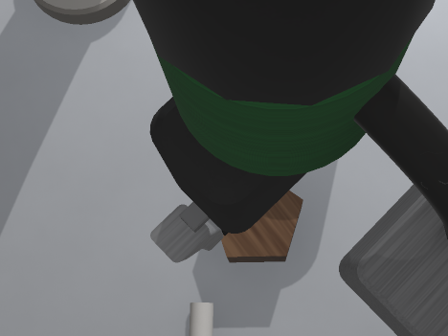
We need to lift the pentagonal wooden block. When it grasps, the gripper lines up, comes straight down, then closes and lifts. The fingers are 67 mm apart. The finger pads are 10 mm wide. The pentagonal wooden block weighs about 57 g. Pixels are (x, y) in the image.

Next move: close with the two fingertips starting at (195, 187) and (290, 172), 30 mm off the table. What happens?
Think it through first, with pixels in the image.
Way in: clear.
The fingers overlap it by 4 mm from their tips.
They meet a corner or a slope.
That's too steep for friction to hold.
Answer: It slips out as the fingers close.
